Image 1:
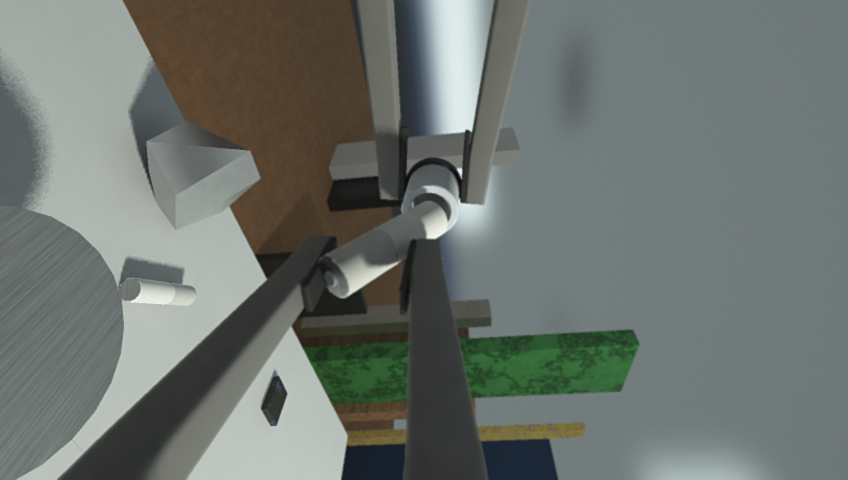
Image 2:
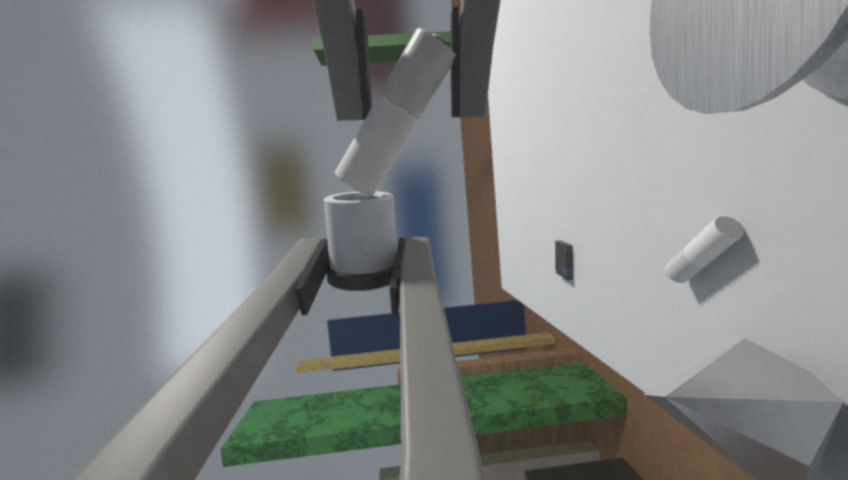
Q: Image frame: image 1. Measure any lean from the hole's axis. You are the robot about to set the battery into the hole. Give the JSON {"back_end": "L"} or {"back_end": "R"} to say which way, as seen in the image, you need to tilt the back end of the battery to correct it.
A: {"back_end": "R"}
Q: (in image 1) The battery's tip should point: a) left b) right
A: a
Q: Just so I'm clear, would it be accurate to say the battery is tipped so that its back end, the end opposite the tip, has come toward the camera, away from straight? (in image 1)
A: No
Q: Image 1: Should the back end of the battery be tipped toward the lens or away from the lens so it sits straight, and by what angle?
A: Toward the lens, 5°
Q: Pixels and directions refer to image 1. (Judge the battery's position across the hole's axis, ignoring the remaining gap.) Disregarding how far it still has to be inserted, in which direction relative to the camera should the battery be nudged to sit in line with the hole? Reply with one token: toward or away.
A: toward
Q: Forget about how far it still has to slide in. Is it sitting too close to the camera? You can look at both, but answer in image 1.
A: No
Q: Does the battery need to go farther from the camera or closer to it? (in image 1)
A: Closer to the camera, by 0.7 mm.
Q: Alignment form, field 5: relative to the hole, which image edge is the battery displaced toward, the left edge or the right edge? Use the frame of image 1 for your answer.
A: Right edge
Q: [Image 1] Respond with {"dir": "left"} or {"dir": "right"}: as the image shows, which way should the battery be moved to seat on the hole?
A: {"dir": "left"}
